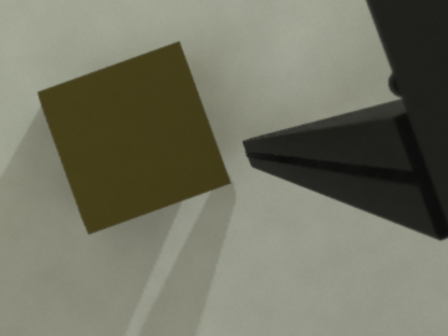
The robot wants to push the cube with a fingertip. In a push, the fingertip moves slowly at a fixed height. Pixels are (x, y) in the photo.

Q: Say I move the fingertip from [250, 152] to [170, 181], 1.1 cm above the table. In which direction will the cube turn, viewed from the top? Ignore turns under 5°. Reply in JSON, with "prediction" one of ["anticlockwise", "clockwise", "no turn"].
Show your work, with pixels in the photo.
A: In the photo, it goes mostly left.
The center of mass is at [124, 139]. Projected to the push's height, it's at [119, 140].
The push's line passes below the center of mass.
Pushing left, below the center of mass, turns it clockwise.
Answer: {"prediction": "clockwise"}
